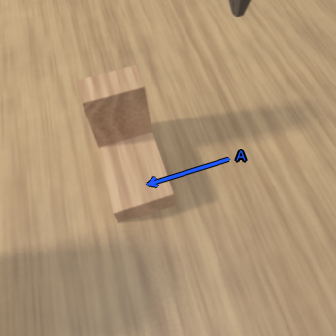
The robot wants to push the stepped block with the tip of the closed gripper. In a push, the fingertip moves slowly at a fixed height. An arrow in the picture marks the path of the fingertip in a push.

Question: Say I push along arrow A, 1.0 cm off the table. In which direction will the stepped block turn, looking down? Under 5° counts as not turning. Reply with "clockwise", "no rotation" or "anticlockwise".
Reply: clockwise
